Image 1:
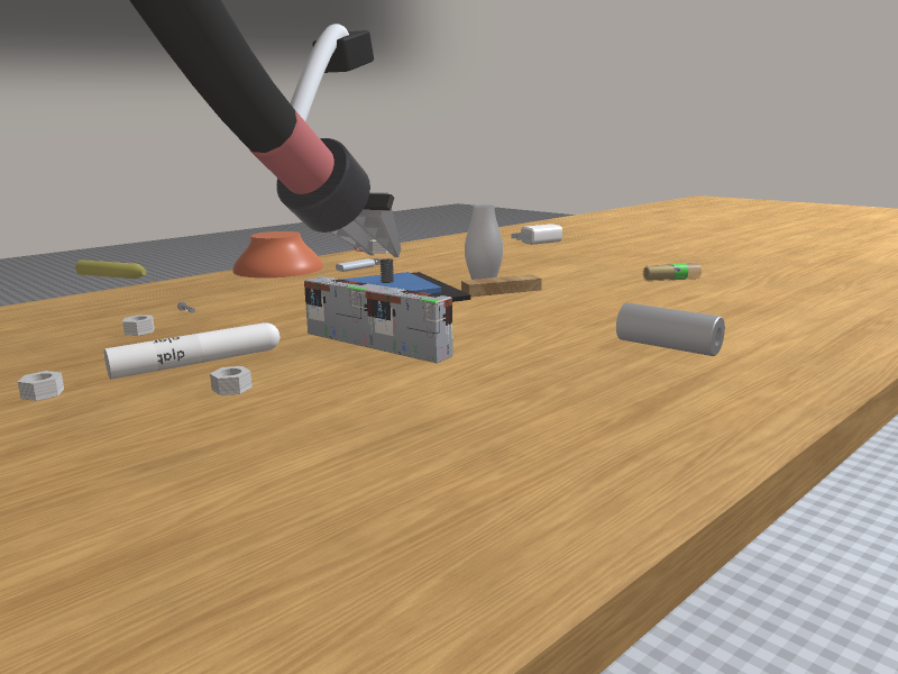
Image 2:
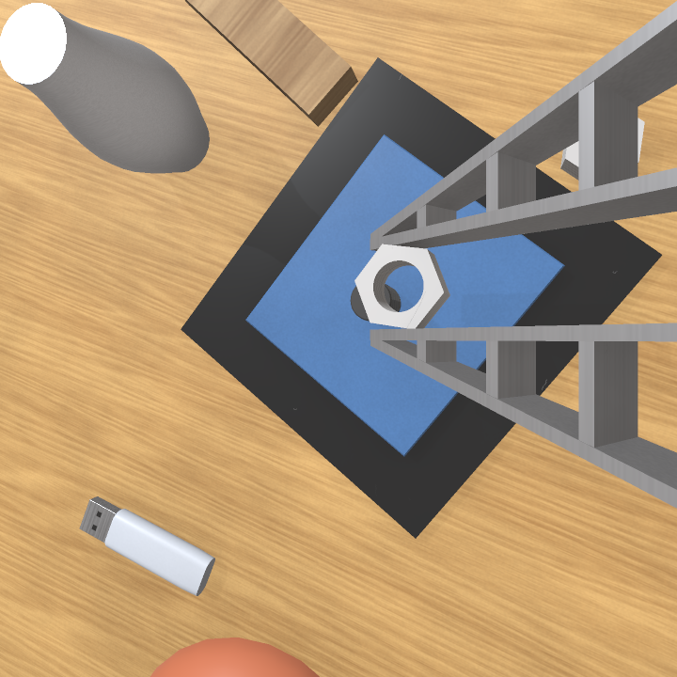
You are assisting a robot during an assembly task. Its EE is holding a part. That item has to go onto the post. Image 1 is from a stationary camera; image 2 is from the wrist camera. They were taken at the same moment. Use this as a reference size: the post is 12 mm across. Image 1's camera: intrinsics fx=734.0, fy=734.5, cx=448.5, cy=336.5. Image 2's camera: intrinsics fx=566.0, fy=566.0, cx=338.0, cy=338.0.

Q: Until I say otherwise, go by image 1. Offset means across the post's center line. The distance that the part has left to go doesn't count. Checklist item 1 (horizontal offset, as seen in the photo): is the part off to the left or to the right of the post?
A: Left
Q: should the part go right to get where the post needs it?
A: yes
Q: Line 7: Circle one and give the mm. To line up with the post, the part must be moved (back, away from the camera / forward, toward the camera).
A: Back, away from the camera, 10.5 mm
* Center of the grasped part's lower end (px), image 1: [381, 252]
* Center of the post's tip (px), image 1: [386, 259]
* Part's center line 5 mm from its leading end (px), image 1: [381, 246]
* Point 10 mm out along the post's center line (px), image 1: [386, 248]
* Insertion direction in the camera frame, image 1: [0.02, 0.96, 0.28]
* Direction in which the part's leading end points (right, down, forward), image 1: [-0.03, 0.98, 0.20]
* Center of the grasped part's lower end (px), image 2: [407, 289]
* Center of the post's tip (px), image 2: [370, 299]
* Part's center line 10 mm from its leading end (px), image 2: [398, 286]
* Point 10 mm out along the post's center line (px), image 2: [363, 297]
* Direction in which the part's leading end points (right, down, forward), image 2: [0.34, 0.00, 0.94]
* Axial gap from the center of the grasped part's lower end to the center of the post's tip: 8.0 mm
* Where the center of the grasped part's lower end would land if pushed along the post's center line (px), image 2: [411, 292]
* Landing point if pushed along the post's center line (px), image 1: [381, 262]
